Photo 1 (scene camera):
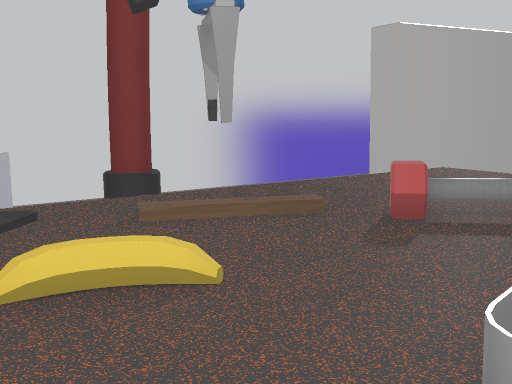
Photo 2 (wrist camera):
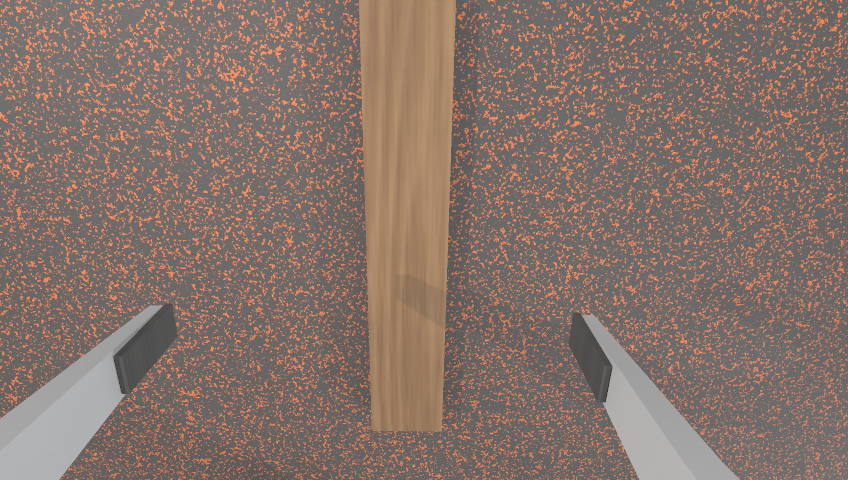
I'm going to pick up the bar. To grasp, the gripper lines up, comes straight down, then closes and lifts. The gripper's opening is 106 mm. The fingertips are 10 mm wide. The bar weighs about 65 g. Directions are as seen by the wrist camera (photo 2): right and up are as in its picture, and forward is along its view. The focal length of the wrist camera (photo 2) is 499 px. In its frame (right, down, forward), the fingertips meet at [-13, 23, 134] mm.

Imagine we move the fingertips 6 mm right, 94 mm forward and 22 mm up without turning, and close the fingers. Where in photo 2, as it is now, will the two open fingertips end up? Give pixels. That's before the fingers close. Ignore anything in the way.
[290, 239] and [522, 245]

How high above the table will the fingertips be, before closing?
6 mm

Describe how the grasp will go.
It's held firmly, and lifts cleanly.

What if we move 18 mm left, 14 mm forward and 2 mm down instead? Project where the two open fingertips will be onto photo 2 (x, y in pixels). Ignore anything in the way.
[136, 320] and [495, 328]

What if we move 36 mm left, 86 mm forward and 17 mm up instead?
[190, 249] and [431, 255]

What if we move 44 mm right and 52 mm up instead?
[339, 125] and [730, 136]

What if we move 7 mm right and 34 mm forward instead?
[246, 303] and [560, 310]

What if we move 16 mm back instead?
[142, 330] and [589, 339]

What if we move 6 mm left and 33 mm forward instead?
[205, 303] and [522, 310]

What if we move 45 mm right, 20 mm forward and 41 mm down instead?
[355, 441] and [695, 447]
